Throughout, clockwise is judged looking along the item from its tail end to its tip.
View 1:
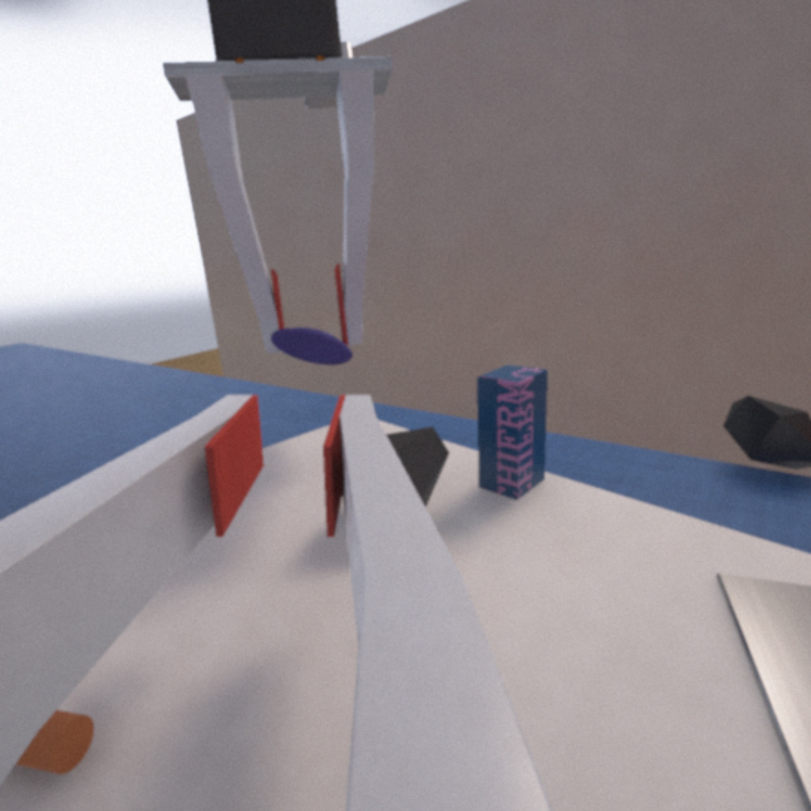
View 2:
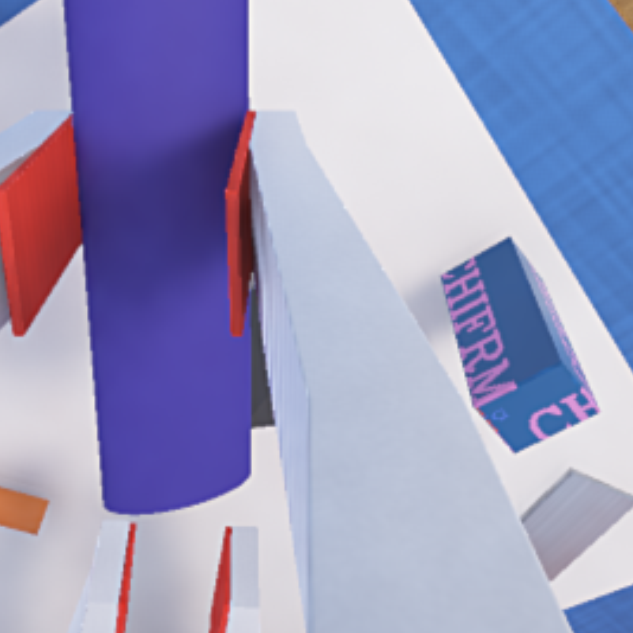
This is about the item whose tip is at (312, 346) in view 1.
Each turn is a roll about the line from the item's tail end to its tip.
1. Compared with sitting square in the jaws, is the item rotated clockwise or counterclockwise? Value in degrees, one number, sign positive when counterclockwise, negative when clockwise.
+20
